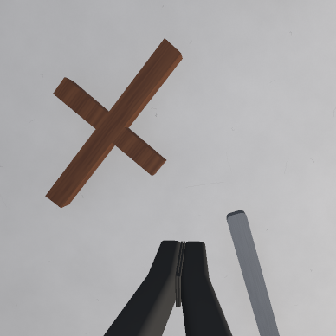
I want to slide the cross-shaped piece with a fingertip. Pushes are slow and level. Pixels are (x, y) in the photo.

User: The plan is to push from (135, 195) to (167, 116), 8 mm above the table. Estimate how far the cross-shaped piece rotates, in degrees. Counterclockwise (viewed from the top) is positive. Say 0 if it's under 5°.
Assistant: 42
